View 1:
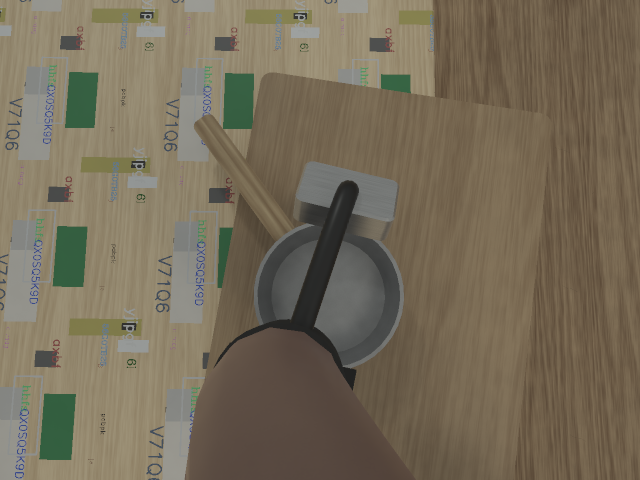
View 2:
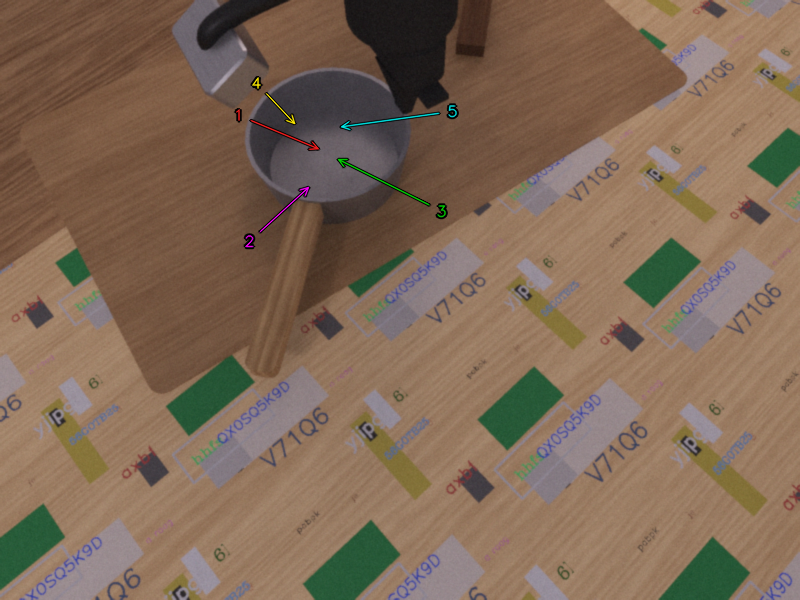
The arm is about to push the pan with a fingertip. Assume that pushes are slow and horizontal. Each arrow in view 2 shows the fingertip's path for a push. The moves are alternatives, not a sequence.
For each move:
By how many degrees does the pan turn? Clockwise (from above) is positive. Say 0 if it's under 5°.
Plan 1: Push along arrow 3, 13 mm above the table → -10
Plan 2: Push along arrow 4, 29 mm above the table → 0
